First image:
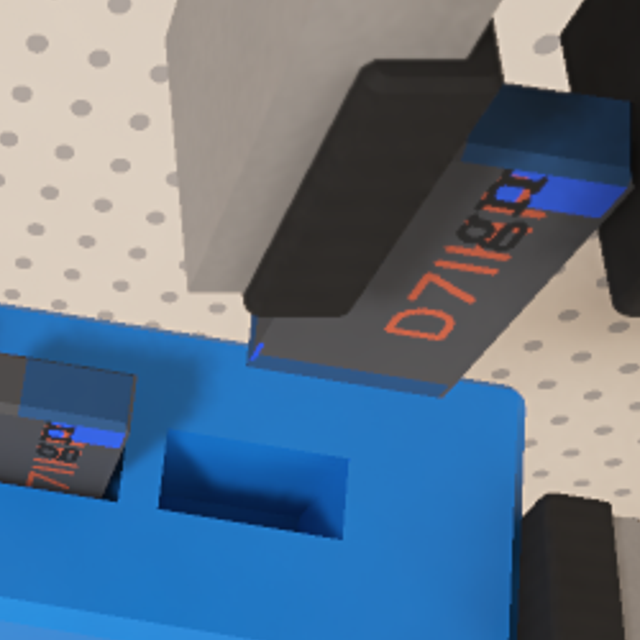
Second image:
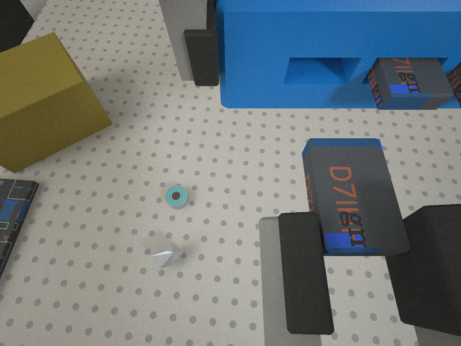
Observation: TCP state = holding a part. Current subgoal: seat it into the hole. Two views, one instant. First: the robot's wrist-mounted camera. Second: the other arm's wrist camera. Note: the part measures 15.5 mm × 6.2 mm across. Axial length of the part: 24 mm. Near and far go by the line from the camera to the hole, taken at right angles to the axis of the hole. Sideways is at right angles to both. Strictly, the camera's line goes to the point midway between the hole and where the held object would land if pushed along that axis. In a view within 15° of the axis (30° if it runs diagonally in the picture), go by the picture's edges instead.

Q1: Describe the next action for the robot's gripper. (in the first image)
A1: It's lined up and straight, so push it straight in.
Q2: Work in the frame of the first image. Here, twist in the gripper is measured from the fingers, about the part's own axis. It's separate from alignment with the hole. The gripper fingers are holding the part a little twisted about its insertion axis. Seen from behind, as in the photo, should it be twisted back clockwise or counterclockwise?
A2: Counterclockwise
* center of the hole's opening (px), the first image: (254, 483)
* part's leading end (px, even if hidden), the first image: (343, 353)
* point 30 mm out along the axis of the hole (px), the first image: (388, 294)
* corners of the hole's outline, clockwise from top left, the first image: (167, 428), (349, 458), (342, 540), (157, 509)
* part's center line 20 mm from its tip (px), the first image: (472, 170)
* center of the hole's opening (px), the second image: (320, 71)
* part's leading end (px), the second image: (338, 143)
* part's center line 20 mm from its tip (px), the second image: (356, 230)
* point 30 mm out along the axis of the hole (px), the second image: (340, 171)
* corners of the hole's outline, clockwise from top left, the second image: (289, 57), (361, 57), (347, 83), (283, 83)
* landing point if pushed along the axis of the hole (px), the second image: (323, 69)
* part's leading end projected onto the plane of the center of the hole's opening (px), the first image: (247, 488)
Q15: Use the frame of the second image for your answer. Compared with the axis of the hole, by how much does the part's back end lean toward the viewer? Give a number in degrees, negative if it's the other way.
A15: 0.0
